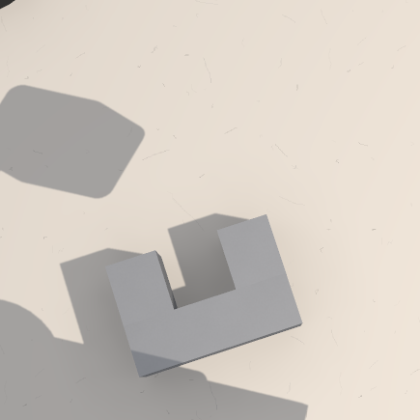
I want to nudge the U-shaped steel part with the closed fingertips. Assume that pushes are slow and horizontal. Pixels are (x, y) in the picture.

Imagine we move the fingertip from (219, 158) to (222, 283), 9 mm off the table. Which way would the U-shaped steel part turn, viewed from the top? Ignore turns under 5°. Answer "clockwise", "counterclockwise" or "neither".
clockwise
